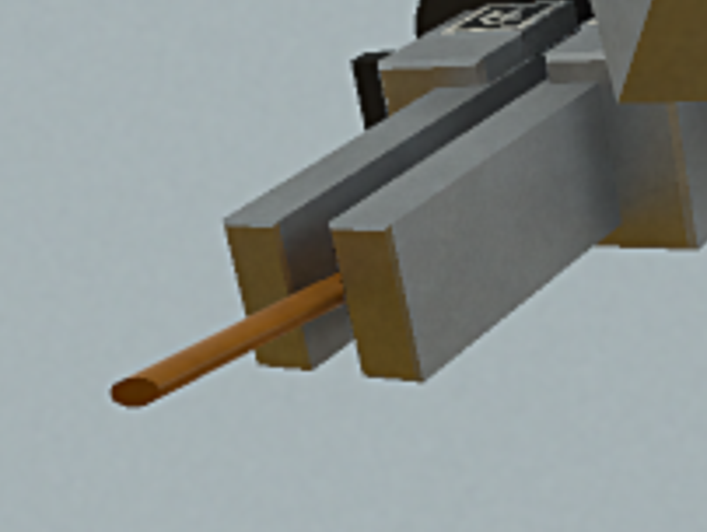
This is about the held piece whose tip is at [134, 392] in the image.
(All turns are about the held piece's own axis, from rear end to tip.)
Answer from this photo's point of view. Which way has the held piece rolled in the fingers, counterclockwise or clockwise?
counterclockwise
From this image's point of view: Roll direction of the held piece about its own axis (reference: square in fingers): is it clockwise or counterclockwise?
counterclockwise
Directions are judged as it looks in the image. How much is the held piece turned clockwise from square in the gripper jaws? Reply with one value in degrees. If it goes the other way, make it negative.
-12
